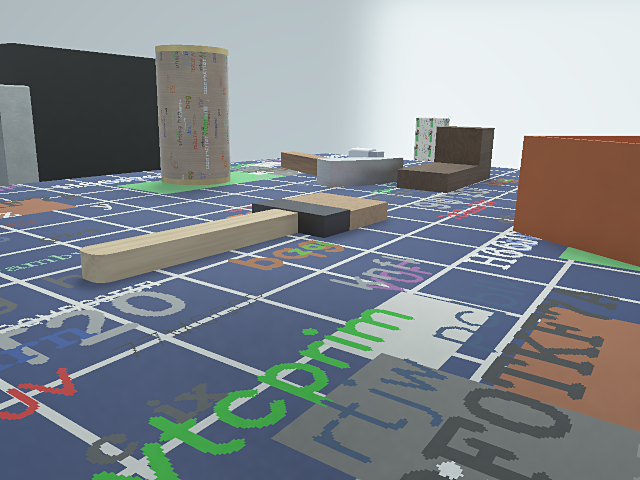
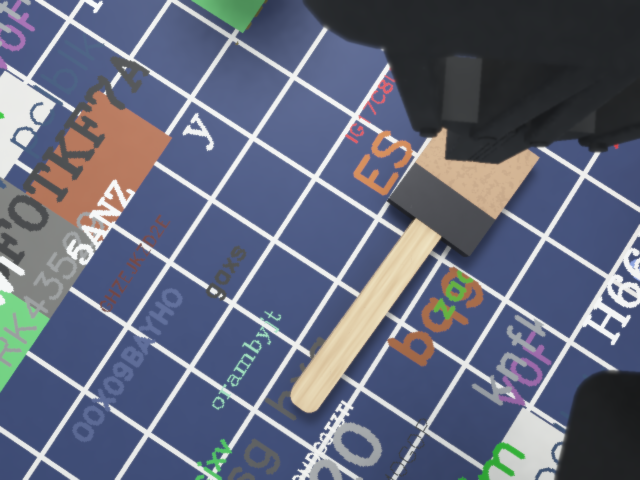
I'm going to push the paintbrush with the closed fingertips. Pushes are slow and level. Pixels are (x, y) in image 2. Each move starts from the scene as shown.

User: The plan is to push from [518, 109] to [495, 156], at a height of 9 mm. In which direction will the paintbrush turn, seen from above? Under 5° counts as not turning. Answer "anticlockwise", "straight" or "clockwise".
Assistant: straight

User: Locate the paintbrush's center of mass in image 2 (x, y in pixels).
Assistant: [424, 231]

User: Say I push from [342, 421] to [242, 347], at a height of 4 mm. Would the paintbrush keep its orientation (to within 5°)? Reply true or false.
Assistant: false

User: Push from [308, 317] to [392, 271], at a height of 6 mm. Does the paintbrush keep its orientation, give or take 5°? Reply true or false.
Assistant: false

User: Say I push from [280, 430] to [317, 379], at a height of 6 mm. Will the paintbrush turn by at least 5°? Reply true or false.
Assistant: false

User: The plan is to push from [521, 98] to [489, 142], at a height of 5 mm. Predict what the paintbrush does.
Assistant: It slides along with almost no turn.
